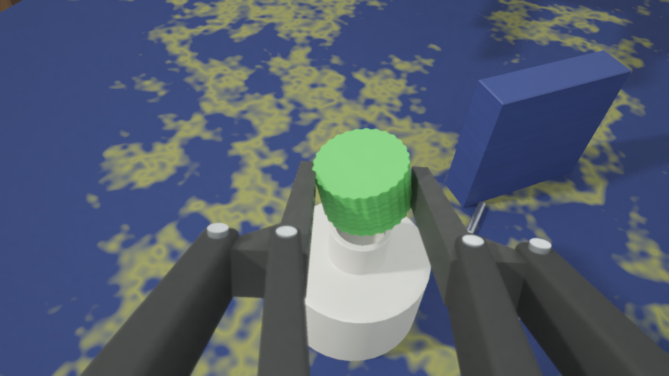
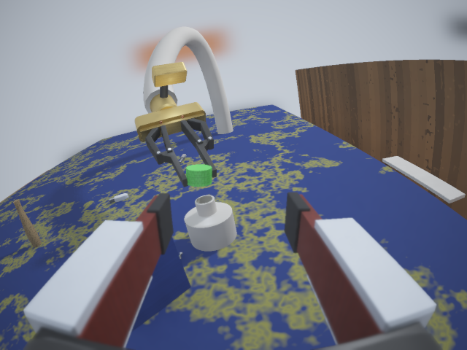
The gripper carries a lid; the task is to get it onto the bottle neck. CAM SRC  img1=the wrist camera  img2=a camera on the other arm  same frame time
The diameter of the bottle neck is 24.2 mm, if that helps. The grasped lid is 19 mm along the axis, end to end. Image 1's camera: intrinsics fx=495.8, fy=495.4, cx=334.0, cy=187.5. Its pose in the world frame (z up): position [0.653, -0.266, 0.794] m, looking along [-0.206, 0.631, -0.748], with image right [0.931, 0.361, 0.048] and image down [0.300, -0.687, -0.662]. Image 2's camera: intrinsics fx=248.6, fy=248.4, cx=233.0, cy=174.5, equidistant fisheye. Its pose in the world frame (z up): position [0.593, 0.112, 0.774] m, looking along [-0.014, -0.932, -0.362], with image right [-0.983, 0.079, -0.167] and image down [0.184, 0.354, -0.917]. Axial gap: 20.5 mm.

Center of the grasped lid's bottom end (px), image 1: [366, 199]
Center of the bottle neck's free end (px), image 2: [204, 199]
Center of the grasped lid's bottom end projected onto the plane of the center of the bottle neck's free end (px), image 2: [202, 198]

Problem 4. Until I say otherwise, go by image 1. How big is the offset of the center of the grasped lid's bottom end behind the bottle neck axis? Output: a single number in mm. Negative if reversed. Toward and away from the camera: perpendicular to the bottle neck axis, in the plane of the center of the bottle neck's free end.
-5.4

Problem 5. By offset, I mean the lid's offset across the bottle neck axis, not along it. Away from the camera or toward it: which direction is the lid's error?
Toward the camera.

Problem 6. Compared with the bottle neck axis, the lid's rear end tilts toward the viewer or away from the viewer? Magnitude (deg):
1.9° toward
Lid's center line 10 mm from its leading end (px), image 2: [199, 174]
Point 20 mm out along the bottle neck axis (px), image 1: [366, 188]
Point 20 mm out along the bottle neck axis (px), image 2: [200, 184]
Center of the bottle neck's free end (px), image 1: [360, 223]
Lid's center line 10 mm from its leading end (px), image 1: [363, 180]

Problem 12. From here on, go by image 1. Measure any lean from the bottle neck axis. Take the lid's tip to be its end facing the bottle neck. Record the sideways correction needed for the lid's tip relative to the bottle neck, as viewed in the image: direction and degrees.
Left, 11.5°

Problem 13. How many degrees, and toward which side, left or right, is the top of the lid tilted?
11.5 degrees, left
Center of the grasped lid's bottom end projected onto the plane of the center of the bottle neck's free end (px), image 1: [361, 235]
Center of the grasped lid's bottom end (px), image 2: [199, 182]
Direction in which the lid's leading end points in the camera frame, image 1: [0.16, 0.65, 0.74]
